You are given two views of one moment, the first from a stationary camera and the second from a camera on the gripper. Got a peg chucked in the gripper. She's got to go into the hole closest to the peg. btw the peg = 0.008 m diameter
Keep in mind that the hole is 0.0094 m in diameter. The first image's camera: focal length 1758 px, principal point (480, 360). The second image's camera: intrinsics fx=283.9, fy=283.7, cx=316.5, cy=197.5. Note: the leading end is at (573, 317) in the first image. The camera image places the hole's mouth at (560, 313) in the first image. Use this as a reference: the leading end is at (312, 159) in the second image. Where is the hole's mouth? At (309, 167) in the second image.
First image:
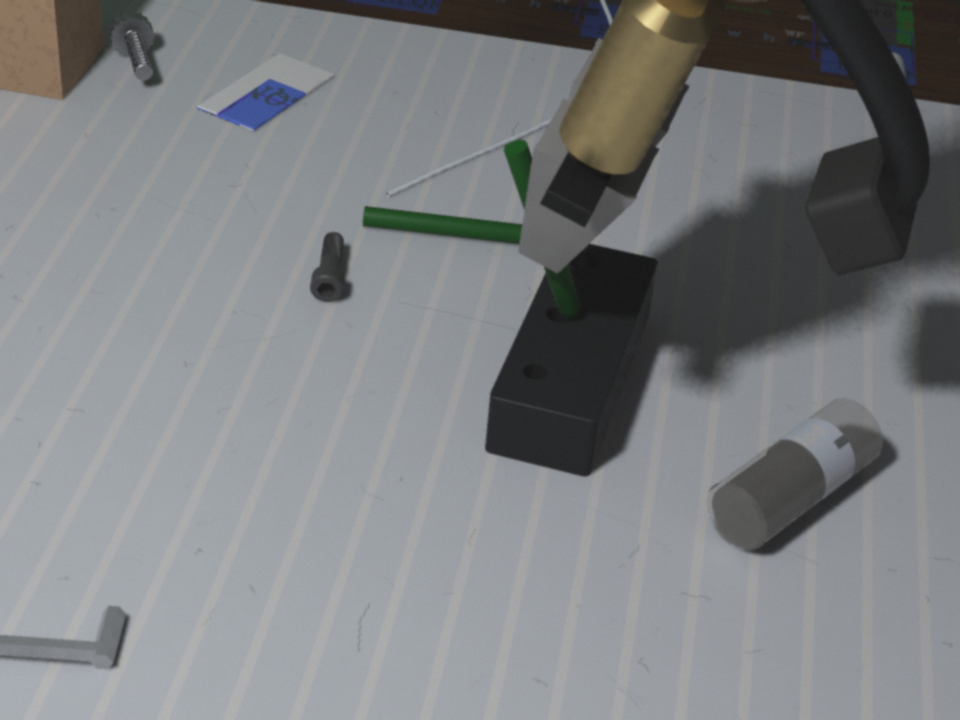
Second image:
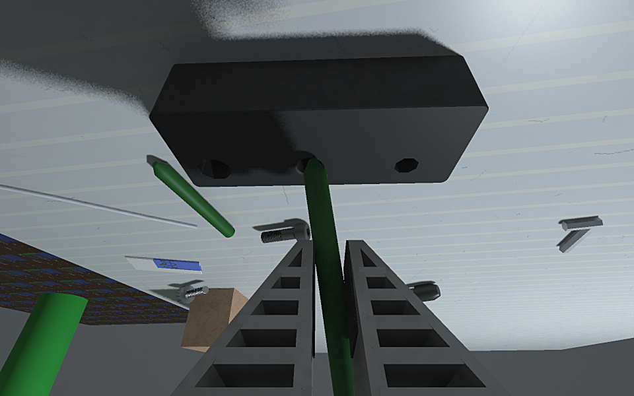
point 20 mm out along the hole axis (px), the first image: (566, 267)
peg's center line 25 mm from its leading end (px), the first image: (554, 262)
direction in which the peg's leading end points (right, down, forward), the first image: [0.28, 0.73, 0.63]
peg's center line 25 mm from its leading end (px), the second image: (323, 231)
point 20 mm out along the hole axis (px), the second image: (308, 216)
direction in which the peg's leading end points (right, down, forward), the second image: [-0.14, -0.96, 0.24]
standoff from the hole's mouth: 1 mm
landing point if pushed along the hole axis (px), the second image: (312, 158)
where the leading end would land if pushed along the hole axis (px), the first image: (572, 318)
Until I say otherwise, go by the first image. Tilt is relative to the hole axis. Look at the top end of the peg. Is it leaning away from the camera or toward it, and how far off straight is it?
Toward the camera, 5 degrees
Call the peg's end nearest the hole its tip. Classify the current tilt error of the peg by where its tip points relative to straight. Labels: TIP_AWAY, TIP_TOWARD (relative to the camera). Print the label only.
TIP_AWAY
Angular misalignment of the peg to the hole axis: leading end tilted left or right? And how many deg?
20 degrees right
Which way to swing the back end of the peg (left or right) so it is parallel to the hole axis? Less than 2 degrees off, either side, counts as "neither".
right
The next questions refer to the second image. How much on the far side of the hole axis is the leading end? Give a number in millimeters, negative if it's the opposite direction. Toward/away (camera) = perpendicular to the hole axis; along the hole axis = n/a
-5
